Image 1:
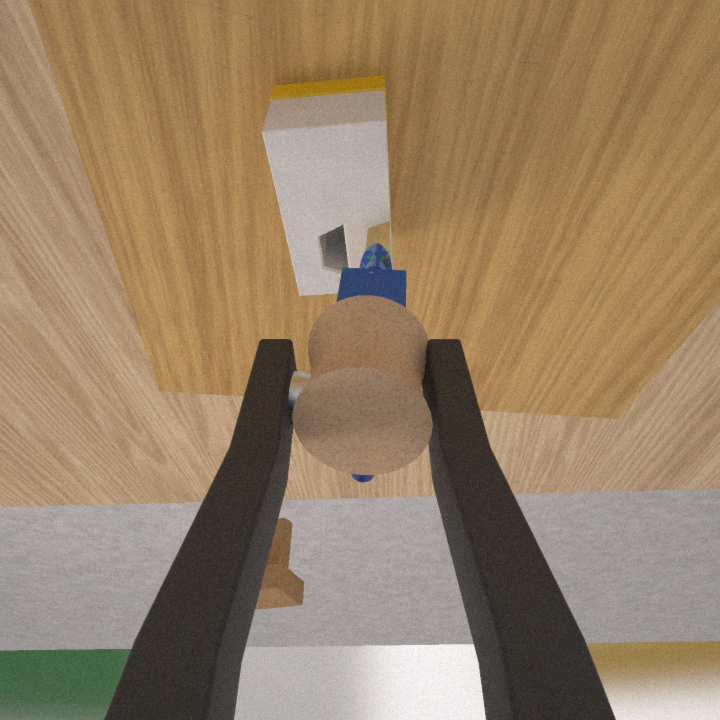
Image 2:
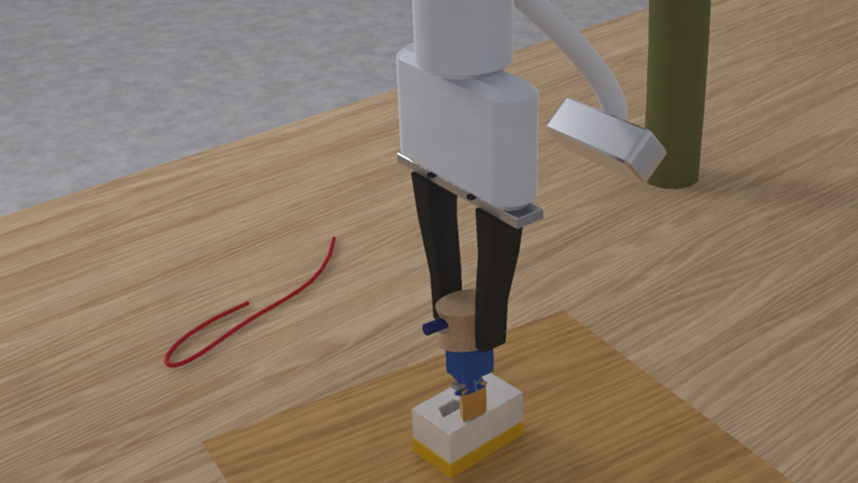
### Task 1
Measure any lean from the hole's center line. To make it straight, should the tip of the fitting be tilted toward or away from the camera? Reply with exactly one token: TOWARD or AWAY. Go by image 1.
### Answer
TOWARD
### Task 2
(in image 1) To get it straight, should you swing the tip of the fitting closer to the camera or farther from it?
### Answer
closer
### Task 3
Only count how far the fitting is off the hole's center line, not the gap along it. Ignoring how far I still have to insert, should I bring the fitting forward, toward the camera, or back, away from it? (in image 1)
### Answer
I should bring it back.
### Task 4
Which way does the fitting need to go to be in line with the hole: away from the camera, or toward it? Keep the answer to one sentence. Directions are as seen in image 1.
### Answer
It needs to go away from the camera.
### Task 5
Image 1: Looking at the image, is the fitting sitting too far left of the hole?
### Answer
No
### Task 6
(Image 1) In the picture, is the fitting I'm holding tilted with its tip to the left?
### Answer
No
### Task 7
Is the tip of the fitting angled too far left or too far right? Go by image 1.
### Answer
Too far right
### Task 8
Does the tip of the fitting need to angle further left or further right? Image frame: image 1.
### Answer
Further left
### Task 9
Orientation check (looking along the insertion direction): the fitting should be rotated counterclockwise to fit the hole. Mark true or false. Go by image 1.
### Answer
True
